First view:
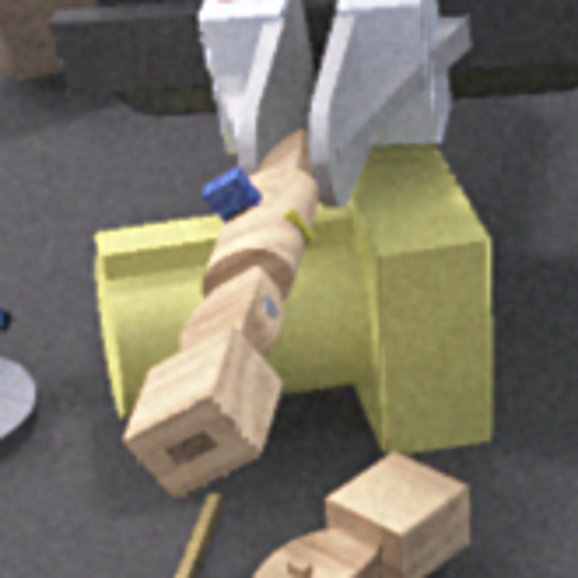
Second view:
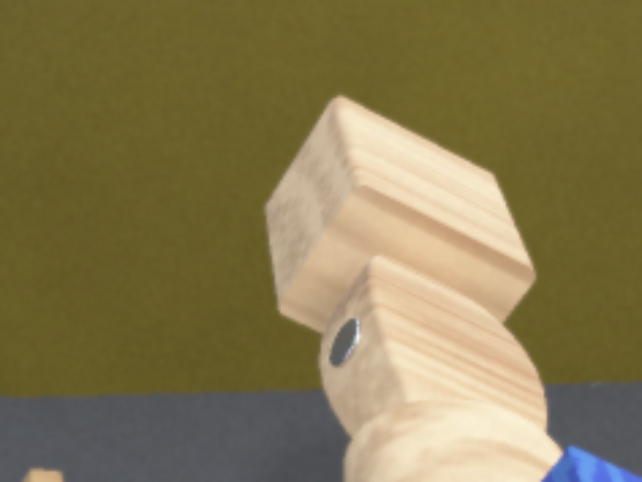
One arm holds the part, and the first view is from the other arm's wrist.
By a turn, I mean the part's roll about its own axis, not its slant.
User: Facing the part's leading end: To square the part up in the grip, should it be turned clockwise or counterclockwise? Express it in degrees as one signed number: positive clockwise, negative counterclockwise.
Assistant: 28
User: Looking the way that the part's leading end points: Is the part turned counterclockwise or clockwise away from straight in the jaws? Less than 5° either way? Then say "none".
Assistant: clockwise
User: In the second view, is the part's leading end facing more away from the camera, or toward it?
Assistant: away
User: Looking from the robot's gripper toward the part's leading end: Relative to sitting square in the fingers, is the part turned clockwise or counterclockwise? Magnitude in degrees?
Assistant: clockwise, 28°
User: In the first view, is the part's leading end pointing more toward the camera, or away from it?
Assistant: toward
